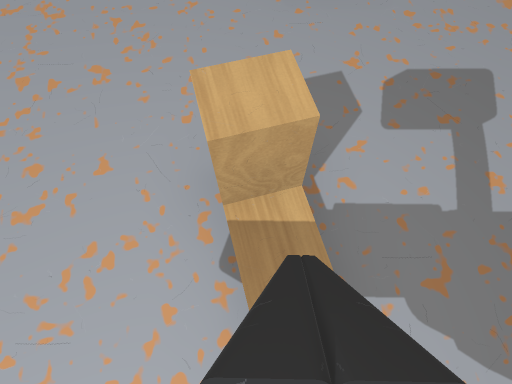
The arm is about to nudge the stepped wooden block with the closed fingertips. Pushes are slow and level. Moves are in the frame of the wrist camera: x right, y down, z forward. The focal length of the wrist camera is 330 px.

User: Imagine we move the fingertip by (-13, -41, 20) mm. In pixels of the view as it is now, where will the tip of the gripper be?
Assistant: (260, 150)

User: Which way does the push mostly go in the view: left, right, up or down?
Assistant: up

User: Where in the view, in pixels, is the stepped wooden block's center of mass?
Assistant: (264, 192)

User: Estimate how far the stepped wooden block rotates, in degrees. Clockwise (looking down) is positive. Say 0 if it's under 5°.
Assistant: 0

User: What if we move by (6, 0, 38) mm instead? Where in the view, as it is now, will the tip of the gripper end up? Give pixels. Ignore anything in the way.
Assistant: (301, 248)

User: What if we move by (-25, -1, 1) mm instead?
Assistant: (223, 264)

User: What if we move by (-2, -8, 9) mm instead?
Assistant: (290, 239)

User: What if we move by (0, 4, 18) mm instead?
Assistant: (293, 266)

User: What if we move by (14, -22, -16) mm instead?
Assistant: (358, 202)

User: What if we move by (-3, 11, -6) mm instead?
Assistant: (293, 307)
